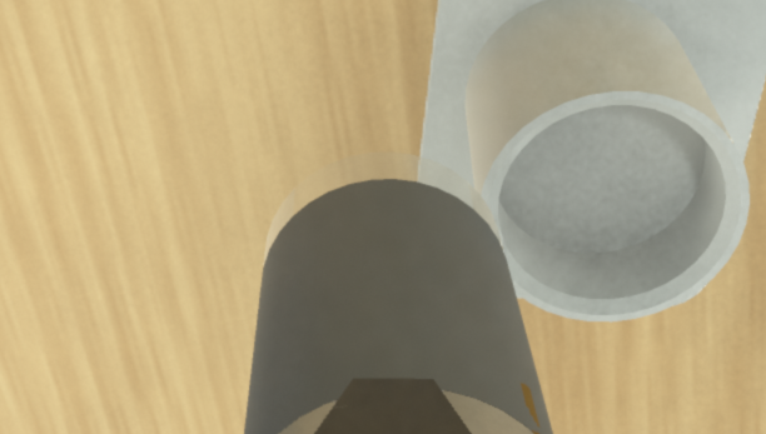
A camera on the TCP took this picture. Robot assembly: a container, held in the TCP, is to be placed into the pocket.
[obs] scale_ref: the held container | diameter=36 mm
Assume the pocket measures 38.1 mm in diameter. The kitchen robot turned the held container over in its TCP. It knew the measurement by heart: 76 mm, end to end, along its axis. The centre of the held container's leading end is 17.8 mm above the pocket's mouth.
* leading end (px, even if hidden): x=382, y=253
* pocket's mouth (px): x=613, y=212
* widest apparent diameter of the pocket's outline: 231 px
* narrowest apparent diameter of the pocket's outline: 192 px
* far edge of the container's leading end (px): x=400, y=339
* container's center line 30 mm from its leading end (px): x=390, y=364
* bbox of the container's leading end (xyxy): [279, 159, 486, 341]
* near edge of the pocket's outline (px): x=603, y=112
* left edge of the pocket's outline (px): x=499, y=228
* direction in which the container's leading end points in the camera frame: [-0.02, -0.40, 0.92]
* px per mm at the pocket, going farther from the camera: 5.1
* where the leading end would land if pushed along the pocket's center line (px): x=383, y=194
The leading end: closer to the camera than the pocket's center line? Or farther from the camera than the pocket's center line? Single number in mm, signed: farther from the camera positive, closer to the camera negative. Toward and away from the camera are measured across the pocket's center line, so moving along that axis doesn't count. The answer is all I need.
-9.7
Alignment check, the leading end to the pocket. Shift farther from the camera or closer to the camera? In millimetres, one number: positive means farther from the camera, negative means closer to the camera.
9.7
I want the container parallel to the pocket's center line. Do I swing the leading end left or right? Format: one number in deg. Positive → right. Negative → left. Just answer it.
3
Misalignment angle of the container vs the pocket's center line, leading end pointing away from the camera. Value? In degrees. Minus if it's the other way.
4
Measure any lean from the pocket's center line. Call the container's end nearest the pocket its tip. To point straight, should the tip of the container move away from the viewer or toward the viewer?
toward
